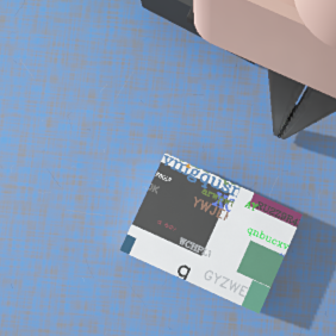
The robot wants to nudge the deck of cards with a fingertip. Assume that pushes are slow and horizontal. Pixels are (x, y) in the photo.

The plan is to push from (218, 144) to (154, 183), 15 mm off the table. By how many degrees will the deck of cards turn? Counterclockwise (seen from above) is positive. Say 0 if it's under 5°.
24
